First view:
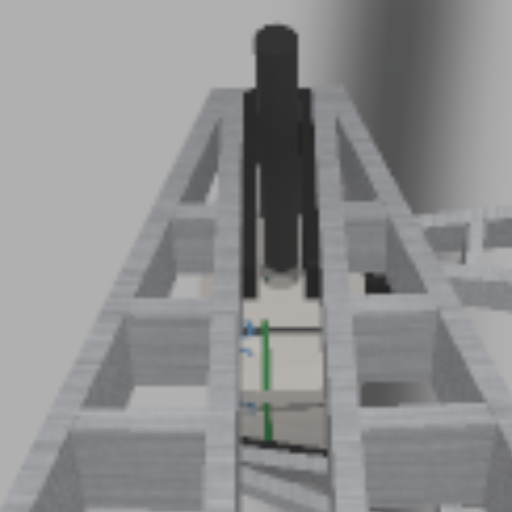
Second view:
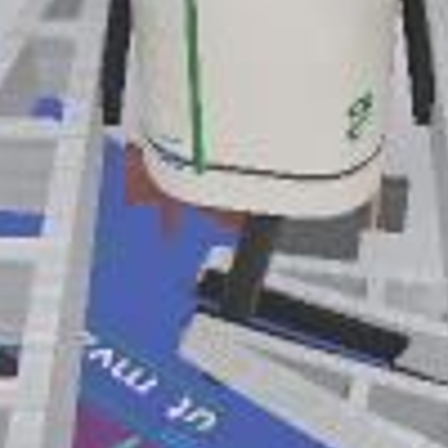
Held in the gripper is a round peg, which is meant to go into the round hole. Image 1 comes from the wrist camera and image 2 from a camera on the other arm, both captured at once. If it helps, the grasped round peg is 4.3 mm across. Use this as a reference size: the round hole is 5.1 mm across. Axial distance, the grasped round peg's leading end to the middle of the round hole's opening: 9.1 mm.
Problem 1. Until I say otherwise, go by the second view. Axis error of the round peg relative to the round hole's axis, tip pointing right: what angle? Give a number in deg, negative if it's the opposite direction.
10

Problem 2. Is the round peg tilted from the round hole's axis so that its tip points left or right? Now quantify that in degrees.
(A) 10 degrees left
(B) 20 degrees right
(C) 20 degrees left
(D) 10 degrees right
D

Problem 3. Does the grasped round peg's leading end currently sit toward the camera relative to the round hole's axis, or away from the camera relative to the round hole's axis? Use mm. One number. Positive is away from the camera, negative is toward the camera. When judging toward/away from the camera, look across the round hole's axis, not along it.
-0.6
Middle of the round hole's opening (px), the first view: (280, 268)
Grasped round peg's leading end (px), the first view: (281, 257)
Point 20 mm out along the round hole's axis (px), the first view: (279, 192)
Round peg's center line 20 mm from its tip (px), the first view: (278, 147)
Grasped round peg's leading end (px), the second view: (266, 207)
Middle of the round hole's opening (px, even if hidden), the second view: (239, 148)
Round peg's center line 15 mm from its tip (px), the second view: (244, 282)
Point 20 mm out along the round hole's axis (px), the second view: (242, 262)
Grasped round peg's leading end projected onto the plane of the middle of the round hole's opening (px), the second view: (266, 152)
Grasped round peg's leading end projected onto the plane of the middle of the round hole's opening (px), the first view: (281, 289)

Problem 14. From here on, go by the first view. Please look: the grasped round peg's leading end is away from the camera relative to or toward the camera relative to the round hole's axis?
Toward

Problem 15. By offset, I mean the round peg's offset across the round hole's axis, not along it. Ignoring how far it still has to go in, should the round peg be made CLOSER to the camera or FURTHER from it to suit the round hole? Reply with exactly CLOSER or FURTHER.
FURTHER

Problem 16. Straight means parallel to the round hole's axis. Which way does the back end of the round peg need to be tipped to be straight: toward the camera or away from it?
The back end needs to be tipped toward the camera.
